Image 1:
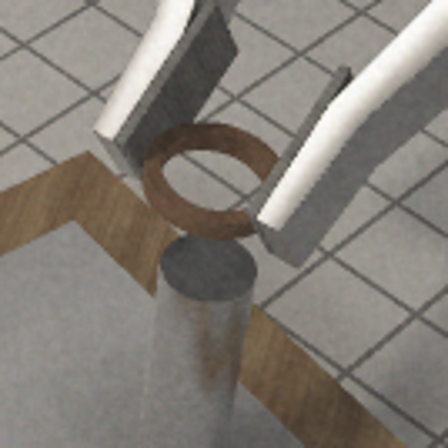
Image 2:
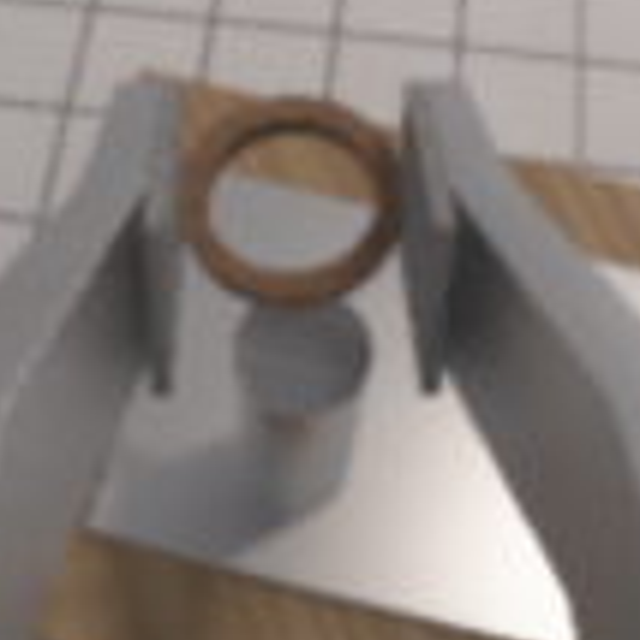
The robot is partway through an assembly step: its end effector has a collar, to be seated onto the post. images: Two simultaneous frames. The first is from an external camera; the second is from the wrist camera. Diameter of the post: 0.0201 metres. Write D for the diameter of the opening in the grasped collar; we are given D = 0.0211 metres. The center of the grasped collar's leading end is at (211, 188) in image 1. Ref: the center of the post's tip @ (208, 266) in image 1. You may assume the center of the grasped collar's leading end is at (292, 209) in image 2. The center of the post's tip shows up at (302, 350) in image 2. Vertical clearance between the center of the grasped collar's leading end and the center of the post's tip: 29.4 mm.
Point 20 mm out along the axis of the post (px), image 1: (219, 198)
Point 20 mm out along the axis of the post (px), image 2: (307, 293)
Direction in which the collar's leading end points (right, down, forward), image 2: [0.08, 0.50, 0.86]
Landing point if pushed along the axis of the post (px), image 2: (288, 302)
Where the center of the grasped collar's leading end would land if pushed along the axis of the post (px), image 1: (196, 291)
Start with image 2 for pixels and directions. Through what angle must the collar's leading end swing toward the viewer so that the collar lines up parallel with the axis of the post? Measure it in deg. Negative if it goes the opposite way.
3
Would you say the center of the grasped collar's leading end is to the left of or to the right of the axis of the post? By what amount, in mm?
3 mm left
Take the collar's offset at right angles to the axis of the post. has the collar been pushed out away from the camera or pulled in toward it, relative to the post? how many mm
pushed out away from the camera, 7 mm
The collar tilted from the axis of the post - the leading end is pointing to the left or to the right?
Right
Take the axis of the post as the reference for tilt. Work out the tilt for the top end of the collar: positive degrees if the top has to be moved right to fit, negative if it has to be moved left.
+4°
